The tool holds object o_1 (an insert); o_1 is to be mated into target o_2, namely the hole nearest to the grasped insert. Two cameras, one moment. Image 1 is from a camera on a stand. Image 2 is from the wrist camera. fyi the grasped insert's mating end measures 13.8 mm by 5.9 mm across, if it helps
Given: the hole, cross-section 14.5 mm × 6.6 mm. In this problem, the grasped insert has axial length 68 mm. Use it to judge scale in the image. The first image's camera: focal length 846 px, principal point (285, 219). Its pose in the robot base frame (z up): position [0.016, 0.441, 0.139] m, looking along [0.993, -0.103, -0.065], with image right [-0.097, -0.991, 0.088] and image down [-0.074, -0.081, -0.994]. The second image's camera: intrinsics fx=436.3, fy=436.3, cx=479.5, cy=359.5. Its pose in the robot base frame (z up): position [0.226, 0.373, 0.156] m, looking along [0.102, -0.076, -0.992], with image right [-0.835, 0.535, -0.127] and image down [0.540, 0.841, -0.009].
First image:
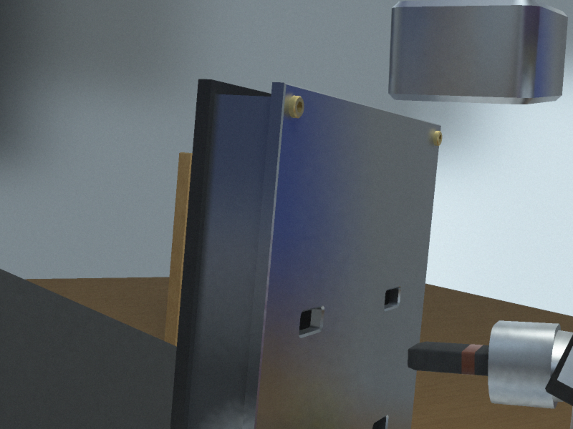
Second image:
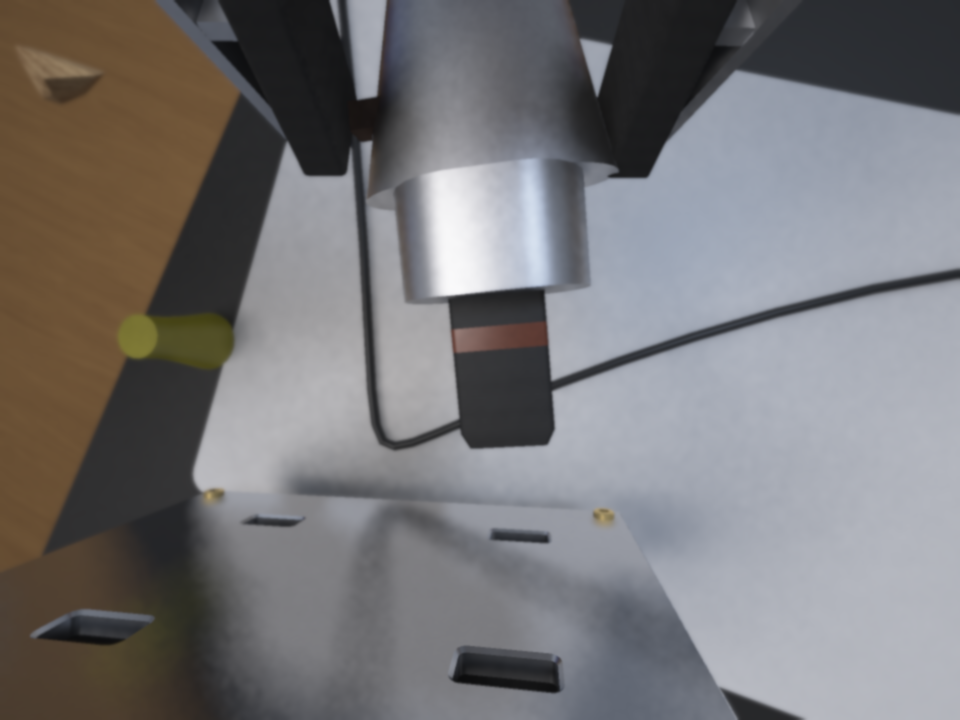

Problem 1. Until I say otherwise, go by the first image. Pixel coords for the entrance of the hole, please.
(312, 321)
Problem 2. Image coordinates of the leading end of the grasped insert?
(413, 355)
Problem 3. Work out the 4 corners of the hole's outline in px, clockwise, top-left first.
(301, 312), (323, 307), (321, 329), (299, 336)
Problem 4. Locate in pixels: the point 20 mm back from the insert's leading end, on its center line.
(488, 360)
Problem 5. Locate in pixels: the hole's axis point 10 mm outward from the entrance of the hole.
(344, 327)
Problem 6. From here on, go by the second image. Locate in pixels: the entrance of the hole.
(506, 667)
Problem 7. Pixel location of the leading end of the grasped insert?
(509, 442)
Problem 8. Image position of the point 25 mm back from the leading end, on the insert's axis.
(495, 274)
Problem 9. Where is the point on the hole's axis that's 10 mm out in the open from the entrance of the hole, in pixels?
(507, 595)
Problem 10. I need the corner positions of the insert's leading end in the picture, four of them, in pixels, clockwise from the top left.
(474, 440), (547, 436), (548, 445), (469, 449)
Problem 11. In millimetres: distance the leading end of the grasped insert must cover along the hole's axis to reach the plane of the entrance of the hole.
30.6 mm
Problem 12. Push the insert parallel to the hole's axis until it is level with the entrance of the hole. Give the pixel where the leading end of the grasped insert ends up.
(507, 648)
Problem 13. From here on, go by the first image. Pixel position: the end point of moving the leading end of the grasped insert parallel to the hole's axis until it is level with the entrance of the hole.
(311, 335)
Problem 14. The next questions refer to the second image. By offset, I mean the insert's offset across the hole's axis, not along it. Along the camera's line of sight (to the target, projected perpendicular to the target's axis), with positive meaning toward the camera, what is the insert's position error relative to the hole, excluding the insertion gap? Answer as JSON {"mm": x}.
{"mm": -4.1}
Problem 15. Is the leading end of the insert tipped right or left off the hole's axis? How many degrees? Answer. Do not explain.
5 degrees right
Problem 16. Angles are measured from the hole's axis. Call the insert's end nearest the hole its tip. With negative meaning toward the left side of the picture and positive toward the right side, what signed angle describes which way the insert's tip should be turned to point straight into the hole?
-5°
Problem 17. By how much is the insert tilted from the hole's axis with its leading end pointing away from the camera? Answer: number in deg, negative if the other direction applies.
5
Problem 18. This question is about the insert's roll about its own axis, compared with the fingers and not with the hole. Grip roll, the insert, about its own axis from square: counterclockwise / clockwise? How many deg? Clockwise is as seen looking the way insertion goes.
8 degrees clockwise
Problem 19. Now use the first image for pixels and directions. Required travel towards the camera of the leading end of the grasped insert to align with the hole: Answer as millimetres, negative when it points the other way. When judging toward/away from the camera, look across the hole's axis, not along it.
1.0
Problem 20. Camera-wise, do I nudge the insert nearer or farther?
nearer
